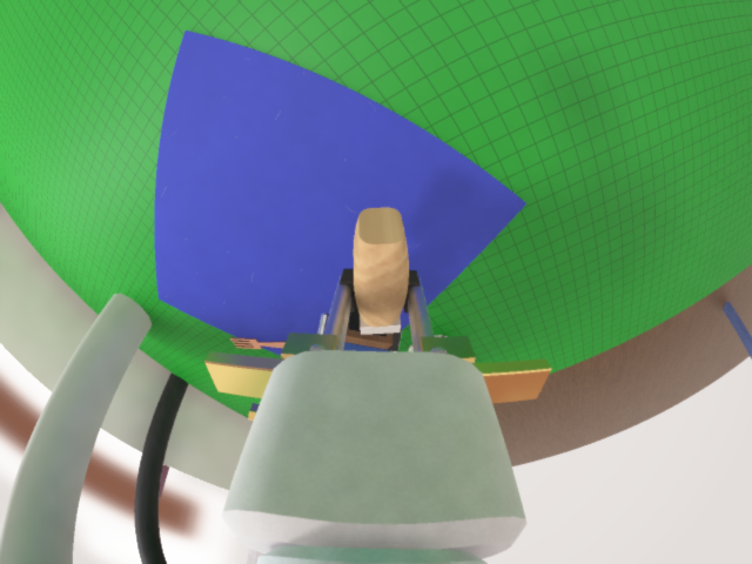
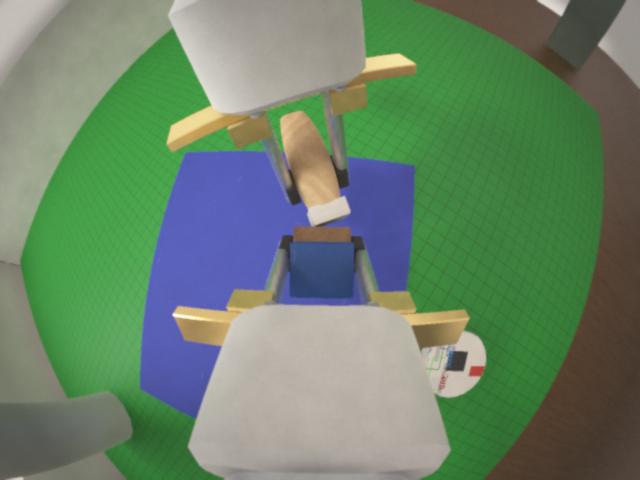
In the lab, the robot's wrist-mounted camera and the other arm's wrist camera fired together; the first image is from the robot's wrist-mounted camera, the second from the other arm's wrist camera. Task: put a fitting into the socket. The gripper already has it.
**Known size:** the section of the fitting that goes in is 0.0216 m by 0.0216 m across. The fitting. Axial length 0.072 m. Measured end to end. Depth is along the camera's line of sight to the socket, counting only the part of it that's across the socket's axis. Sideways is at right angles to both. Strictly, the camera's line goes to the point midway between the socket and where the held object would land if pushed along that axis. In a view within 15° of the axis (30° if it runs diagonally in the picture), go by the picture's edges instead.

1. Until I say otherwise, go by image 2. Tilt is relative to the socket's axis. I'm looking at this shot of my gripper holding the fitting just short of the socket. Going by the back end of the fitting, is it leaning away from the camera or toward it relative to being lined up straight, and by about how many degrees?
Toward the camera, 2.0°
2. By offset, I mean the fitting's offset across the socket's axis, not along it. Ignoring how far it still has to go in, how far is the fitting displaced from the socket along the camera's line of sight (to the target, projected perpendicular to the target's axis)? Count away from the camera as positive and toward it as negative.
-2.5 mm
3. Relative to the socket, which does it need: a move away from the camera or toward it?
away
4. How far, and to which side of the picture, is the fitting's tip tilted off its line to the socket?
20.4° to the right
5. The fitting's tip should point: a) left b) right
a
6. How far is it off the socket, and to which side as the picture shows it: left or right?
5.0 mm to the right
